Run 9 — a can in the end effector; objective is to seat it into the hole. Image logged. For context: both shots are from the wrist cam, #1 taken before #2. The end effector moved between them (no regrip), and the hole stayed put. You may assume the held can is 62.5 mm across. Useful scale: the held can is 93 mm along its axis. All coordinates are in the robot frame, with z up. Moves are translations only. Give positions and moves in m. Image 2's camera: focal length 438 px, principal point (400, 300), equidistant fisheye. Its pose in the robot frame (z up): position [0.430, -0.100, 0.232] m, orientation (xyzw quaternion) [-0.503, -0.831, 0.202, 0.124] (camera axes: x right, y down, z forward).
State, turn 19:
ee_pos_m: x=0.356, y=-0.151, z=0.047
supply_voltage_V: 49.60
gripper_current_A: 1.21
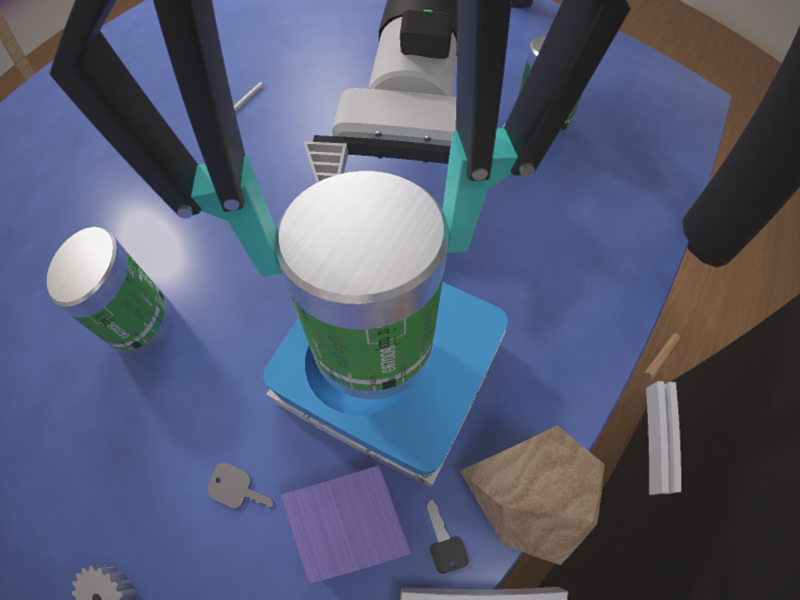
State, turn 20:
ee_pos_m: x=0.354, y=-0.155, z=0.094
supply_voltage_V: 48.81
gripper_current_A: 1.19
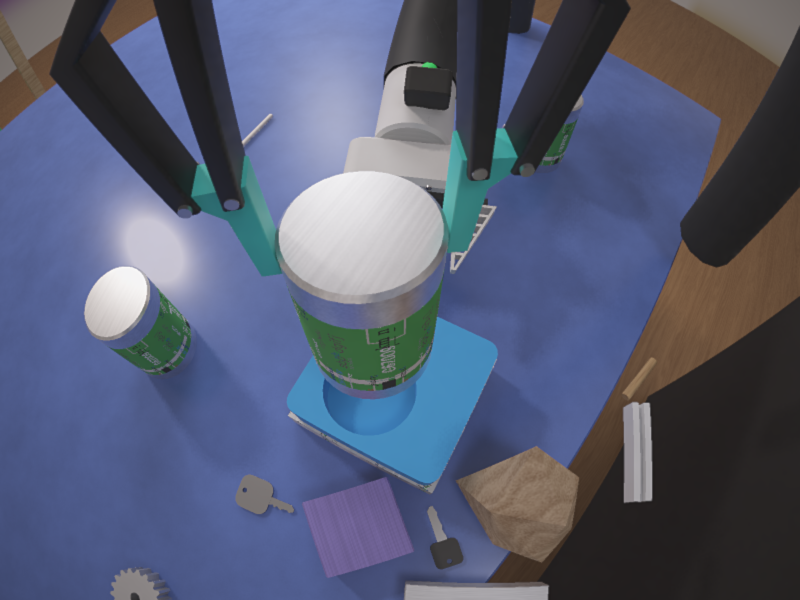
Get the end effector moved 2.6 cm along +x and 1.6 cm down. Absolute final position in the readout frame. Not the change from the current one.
x=0.380, y=-0.155, z=0.078
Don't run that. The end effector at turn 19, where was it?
x=0.356, y=-0.151, z=0.047
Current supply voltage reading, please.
48.81 V
